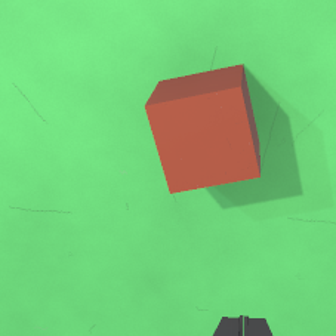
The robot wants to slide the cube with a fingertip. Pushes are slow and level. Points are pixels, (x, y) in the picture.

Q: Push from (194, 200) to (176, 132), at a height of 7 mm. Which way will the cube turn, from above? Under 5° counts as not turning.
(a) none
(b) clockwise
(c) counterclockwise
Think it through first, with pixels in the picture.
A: In the picture, it goes mostly up.
The center of mass is at (207, 127). Projected to the push's height, it's at (209, 118).
The push's line passes left of the center of mass.
Pushing up, left of the center of mass, turns it clockwise.
Answer: b
